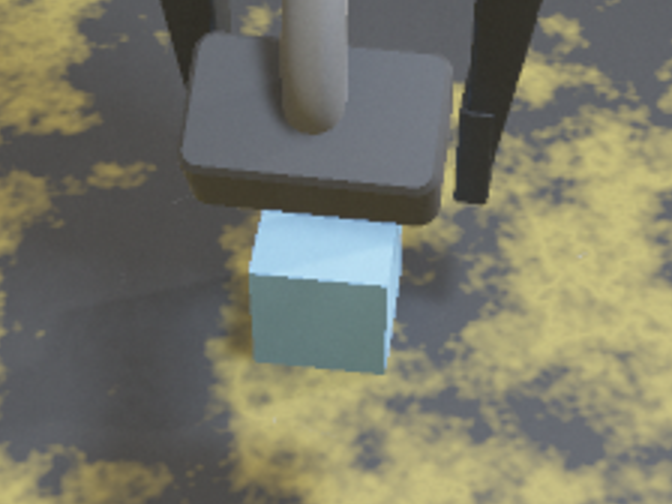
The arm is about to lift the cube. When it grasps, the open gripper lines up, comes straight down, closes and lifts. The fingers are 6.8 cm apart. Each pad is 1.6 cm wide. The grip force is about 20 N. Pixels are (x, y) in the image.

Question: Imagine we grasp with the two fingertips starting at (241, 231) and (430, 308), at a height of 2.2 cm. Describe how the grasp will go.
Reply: It's held firmly, and lifts cleanly.
